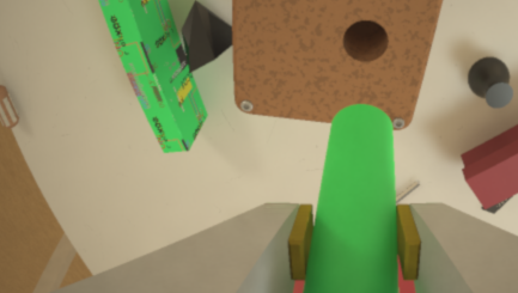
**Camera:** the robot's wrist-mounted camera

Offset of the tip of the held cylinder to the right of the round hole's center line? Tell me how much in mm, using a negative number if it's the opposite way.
-2.0

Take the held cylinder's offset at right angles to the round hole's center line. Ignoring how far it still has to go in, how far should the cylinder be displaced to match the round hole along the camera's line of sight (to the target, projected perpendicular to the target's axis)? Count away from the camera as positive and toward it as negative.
-4.7 mm

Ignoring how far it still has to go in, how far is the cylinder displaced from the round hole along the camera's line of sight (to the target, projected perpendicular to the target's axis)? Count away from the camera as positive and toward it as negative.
+4.7 mm

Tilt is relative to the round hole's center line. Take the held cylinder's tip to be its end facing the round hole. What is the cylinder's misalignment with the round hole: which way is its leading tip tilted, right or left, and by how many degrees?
Right, 3 degrees
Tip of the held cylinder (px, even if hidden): (362, 125)
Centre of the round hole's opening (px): (365, 41)
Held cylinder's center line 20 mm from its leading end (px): (358, 184)
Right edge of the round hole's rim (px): (388, 40)
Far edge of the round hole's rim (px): (366, 61)
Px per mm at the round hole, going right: 3.1
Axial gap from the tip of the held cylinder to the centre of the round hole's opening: 39.7 mm
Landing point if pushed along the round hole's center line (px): (360, 54)
